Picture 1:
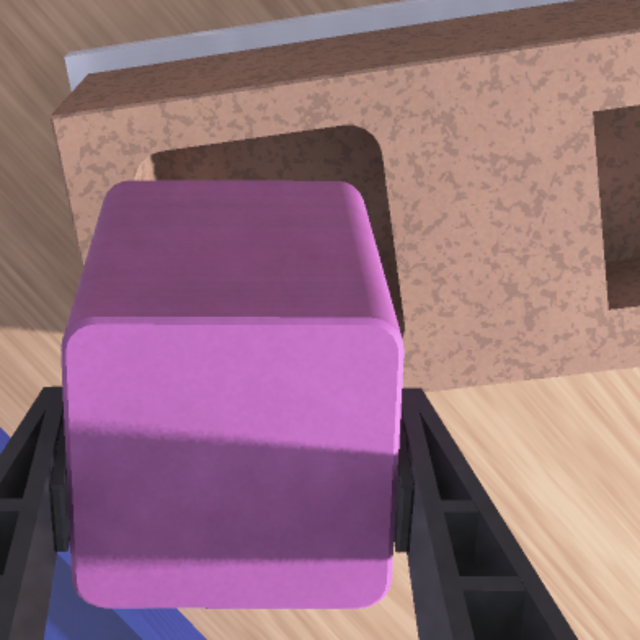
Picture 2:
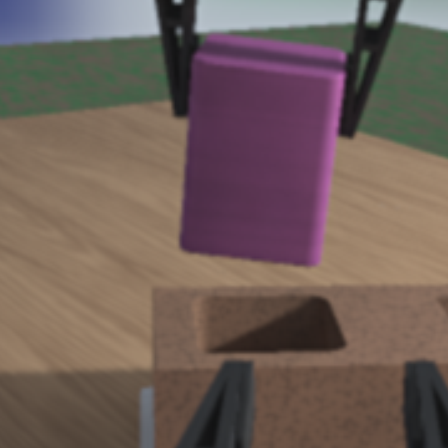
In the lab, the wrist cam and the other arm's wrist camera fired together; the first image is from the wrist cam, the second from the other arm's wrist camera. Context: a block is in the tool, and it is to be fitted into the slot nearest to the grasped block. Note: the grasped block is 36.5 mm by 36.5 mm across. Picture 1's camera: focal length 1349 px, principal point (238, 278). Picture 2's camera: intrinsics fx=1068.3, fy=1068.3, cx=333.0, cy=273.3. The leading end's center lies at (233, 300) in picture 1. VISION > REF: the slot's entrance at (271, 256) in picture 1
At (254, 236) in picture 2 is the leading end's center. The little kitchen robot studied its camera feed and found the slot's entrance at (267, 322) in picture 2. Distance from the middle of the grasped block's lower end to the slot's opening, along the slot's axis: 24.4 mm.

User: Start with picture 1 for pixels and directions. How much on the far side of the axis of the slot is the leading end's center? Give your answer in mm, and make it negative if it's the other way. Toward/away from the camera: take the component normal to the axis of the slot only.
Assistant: -0.8

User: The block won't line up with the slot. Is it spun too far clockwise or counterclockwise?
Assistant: It's spun 10° too far clockwise.

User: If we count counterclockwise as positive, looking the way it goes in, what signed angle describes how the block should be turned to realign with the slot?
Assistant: 10°

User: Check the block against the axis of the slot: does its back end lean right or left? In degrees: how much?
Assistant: 4 degrees right

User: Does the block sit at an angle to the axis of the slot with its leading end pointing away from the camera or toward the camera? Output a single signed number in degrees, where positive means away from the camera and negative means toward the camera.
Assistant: -1

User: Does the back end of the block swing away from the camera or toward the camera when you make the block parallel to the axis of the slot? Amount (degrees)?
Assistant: 1 degree toward
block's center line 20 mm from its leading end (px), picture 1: (232, 359)
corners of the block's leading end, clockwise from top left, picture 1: (106, 183), (360, 184), (351, 410), (114, 410)
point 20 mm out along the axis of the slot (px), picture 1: (264, 300)
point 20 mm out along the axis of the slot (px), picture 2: (269, 254)
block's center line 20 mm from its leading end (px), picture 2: (261, 165)
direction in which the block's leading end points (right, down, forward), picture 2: [-0.12, 0.92, 0.38]
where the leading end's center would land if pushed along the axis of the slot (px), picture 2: (251, 319)
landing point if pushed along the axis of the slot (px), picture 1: (244, 247)
